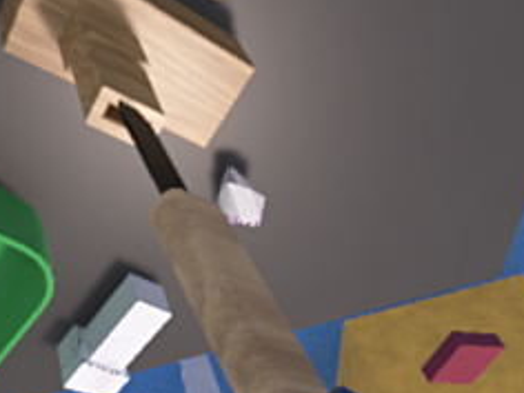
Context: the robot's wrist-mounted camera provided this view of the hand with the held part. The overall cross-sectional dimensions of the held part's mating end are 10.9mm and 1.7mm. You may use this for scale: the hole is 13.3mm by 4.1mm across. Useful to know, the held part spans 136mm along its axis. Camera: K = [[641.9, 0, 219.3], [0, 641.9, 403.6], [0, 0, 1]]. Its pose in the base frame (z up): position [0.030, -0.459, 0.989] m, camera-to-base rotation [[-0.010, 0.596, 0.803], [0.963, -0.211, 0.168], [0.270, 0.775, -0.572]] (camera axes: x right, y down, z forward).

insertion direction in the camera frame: [-0.27, -0.77, 0.57]
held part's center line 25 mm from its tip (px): (155, 156)
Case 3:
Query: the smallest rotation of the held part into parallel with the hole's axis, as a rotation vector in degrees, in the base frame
[6, -4, 0]
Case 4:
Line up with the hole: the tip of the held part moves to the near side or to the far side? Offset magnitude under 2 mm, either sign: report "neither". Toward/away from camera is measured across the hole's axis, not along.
far side
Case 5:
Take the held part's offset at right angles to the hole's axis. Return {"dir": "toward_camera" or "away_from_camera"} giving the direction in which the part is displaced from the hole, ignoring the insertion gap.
{"dir": "toward_camera"}
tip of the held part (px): (128, 105)
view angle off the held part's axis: 35°
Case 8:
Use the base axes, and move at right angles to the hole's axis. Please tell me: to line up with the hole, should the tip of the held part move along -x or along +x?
+x
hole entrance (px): (126, 120)
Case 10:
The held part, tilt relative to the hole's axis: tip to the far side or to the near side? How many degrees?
near side, 5°
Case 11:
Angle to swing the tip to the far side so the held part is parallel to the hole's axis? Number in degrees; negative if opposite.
5
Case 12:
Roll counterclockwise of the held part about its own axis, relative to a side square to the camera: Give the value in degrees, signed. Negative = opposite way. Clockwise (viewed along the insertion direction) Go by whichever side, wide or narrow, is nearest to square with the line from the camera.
30
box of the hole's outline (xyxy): [103, 104, 149, 134]
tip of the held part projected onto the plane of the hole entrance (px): (126, 100)
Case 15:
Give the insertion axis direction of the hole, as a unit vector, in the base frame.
[0.00, 0.00, -1.00]
